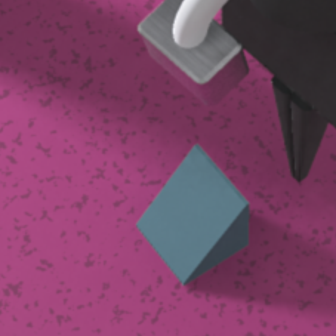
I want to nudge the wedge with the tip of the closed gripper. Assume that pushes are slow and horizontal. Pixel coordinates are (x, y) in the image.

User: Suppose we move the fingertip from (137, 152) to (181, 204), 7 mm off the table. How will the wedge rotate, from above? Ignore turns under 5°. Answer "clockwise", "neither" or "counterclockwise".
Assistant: neither
